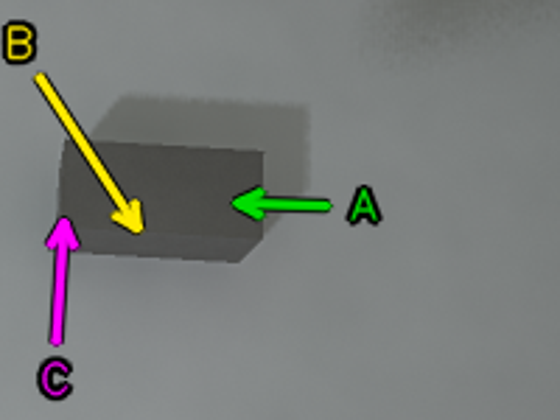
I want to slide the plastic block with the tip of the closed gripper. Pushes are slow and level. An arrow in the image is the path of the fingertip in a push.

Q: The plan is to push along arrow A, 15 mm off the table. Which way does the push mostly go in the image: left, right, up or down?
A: left

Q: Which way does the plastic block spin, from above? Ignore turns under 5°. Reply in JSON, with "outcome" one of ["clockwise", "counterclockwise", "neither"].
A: {"outcome": "neither"}
